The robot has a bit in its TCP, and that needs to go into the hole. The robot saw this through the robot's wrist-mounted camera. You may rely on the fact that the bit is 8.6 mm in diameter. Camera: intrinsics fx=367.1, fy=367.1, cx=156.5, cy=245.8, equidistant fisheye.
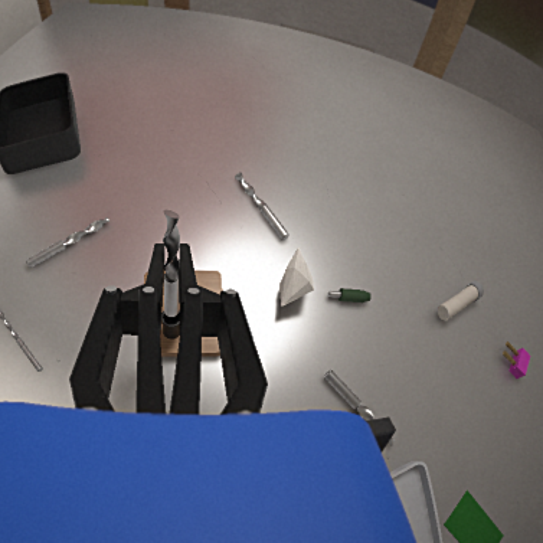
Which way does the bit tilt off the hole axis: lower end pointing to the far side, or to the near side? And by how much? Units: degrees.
11 degrees to the near side

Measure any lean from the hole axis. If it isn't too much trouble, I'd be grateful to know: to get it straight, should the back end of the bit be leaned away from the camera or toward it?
Toward

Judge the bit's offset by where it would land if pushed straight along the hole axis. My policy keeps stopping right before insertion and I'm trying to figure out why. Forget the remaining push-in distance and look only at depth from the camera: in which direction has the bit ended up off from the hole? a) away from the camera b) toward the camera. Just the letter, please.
b
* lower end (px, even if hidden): (171, 311)
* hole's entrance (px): (171, 316)
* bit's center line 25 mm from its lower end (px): (171, 288)
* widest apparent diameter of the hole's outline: 17 px
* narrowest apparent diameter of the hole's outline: 16 px
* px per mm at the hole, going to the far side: 1.4
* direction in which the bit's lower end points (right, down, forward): [0.03, 0.68, 0.73]
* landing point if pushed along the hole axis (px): (171, 320)
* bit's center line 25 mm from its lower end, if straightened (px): (171, 295)
